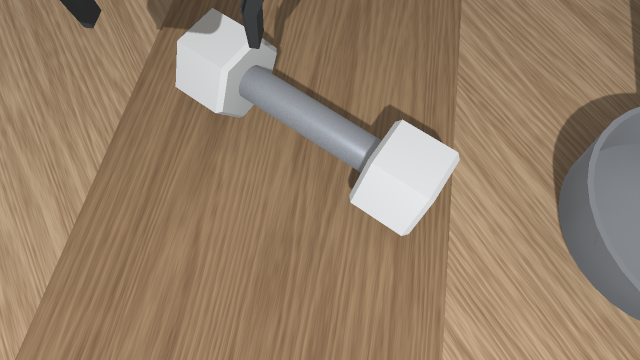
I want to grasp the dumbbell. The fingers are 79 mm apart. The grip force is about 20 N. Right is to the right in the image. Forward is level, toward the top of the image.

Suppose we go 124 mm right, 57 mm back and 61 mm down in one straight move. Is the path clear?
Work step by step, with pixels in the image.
Path of the gripper's tip: (174, 28) to (401, 180)
Height above the table: 92 mm to 30 mm
After 85 mm, a finger hits the dumbbell at (387, 140).
Answer: No.
